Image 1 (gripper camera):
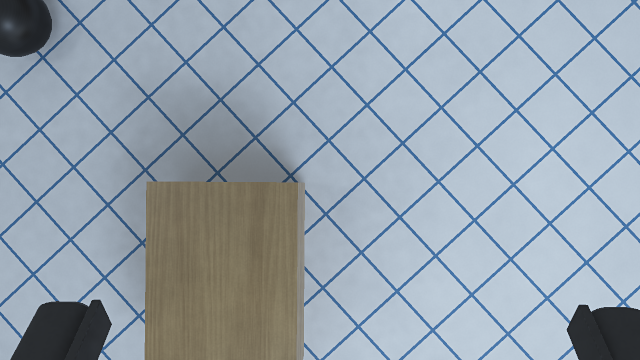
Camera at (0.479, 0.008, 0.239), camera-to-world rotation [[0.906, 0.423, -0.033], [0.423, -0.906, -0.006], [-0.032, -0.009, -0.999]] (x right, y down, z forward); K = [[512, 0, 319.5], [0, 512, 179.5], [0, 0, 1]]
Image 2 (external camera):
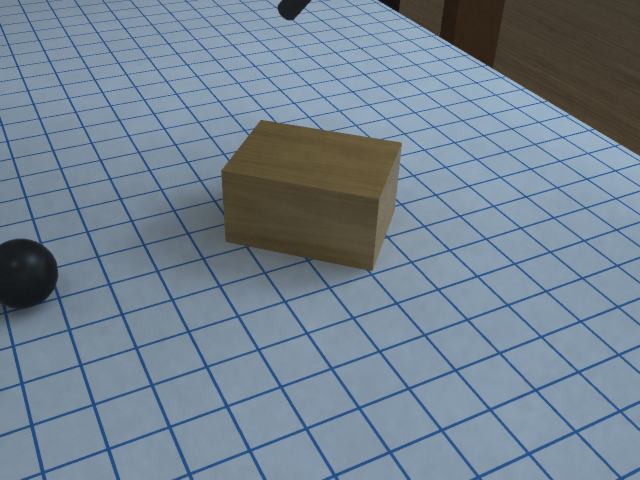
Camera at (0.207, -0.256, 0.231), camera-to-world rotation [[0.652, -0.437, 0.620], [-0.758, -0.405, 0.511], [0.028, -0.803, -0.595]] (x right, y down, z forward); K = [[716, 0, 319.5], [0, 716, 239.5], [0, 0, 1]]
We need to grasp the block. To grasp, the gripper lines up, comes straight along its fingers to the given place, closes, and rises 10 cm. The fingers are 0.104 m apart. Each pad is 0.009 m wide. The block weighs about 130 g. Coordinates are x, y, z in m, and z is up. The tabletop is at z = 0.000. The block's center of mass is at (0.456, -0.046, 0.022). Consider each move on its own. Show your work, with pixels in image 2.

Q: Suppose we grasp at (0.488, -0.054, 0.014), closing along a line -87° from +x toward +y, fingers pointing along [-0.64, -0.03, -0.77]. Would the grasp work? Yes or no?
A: Open fingertips: (291, 156) and (440, 220)
Their height above the table: 0.014 m
Way in: clear.
The fingers overlap it by 0.021 m from their tips.
They meet a corner or a slope.
That's too steep for friction to hold.
Answer: No

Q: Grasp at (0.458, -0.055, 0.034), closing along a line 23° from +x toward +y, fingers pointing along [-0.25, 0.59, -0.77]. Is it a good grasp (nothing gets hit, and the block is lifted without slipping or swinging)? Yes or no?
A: Open fingertips: (298, 232) and (356, 133)
Their height above the table: 0.034 m
Way in: clear.
The fingers overlap it by 0.018 m from their tips.
Width at the pads: 0.058 m
Once gripped, the pads press on it head-on.
Weight: about 130 g
Center of mass: (314, 192)
The pads can hold that.
Answer: Yes

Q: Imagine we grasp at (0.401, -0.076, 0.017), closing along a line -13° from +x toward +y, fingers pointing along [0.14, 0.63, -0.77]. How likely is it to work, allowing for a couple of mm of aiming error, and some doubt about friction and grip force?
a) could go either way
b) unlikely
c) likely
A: Open fingertips: (188, 312) and (370, 233)
Their height above the table: 0.017 m
Way in: a finger hits the block at (378, 217).
Answer: b

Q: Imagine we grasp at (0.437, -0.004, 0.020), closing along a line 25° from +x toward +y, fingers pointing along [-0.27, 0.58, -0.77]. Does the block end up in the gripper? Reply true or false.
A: Open fingertips: (196, 232) and (265, 137)
Their height above the table: 0.020 m
Way in: clear.
The fingers overlap it by 0.035 m from their tips.
Width at the pads: 0.057 m
Once gripped, the pads press on it head-on.
Weight: about 130 g
Center of mass: (314, 192)
The pads can hold that.
Answer: true

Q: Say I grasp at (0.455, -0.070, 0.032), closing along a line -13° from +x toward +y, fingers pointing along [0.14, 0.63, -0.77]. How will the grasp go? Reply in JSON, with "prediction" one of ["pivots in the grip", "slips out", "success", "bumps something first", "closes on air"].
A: Open fingertips: (263, 226) and (422, 164)
Their height above the table: 0.032 m
Way in: clear.
The fingers overlap it by 0.020 m from their tips.
They meet a corner or a slope.
That's too steep for friction to hold.
Answer: {"prediction": "slips out"}

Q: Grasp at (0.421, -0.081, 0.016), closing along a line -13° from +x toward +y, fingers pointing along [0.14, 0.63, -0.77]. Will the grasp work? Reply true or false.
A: Open fingertips: (228, 296) and (399, 222)
Their height above the table: 0.016 m
Way in: clear.
The fingers overlap it by 0.018 m from their tips.
They meet a corner or a slope.
That's too steep for friction to hold.
Answer: false

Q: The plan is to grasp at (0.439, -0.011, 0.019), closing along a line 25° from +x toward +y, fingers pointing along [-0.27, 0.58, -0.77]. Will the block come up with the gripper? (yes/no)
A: Open fingertips: (210, 238) and (277, 142)
Their height above the table: 0.019 m
Way in: clear.
The fingers overlap it by 0.037 m from their tips.
Width at the pads: 0.057 m
Once gripped, the pads press on it head-on.
Weight: about 130 g
Center of mass: (314, 192)
The pads can hold that.
Answer: yes
